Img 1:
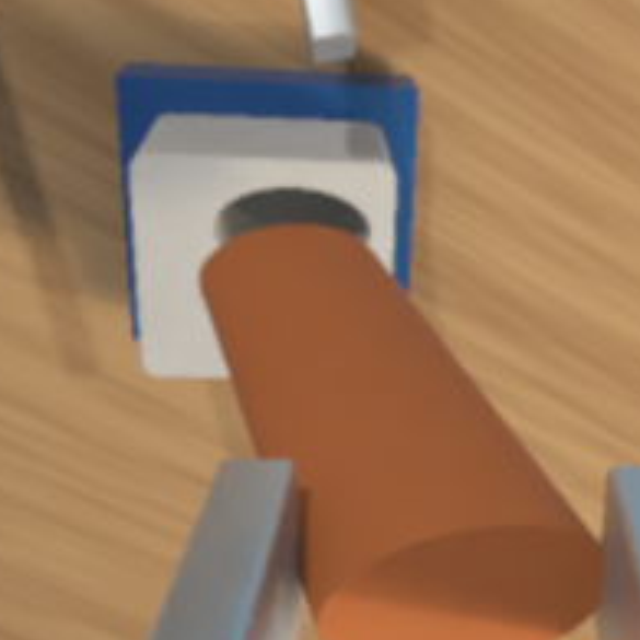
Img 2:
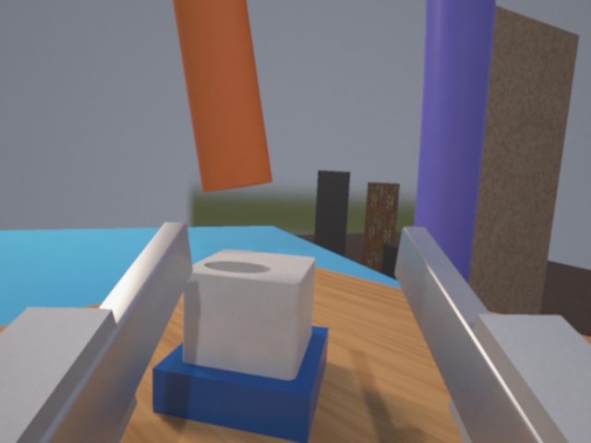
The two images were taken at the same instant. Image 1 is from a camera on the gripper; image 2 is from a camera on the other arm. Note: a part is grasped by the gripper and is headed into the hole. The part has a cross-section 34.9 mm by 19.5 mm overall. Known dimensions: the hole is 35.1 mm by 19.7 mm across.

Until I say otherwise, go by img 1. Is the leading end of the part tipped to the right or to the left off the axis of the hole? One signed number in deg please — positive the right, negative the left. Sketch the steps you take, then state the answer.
Leading end at (290, 274)
50 mm back along its center line: (350, 383)
If it were straight, that would be at (286, 377)
The difference has a component of 64.2 px to the right
At about 6.58 px/mm, that's 64.2 / 6.58 = 9.8 mm
Its rear end leans asin(9.8 / 50) = 11° that way, so its leading end points to the left
Final answer: -11
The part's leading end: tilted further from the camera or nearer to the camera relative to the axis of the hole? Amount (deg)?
nearer, 1°
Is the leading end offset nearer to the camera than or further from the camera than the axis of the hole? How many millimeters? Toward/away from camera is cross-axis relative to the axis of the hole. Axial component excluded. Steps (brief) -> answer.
Img 1: leading end at (290, 274), hole at (292, 230)
Img 2: leading end at (237, 186), hole at (237, 266)
Let g be the gap along the axis, d the offset away from img 1's camera, and s the offset to the right in img 1
s ≈ -0.2 mm
In img 1 it looks 8.1 mm out along the axis: 0.27 g + 0.96 d = 8.1
In img 2 it looks 38.1 mm out along the axis: 0.96 g + 0.24 d + 0.1 s = 38.1
Solving: g = 40.4 mm, d = -2.9 mm
Final answer: nearer, 2.9 mm
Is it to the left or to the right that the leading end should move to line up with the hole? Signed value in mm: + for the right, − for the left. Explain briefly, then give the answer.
Leading end at (290, 274), hole at (292, 230)
Gap along the axis ≈ 40.3 mm
Pushed straight in, it lands at (292, 217)
Its miss has a component of 0.9 px to the left
Scale that way ≈ 4.52 px/mm
Offset = 0.9 / 4.52 = 0.2 mm
Final answer: 0.2
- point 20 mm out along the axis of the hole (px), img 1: (291, 257)
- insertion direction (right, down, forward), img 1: [-0.12, -0.45, 0.89]
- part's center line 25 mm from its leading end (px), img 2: (229, 134)
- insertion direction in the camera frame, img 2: [-0.05, 0.99, 0.13]
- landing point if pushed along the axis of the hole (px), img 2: (235, 268)
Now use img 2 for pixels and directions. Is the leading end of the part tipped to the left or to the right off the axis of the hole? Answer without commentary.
right
